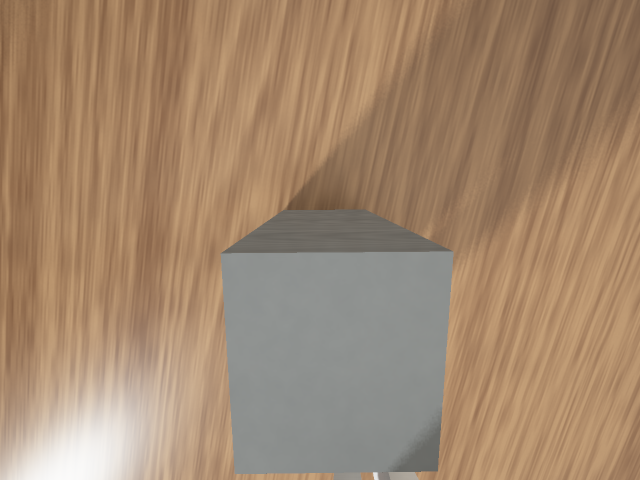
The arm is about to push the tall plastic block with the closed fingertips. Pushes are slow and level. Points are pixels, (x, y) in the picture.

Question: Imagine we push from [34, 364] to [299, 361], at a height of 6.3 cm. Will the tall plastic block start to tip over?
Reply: Yes.
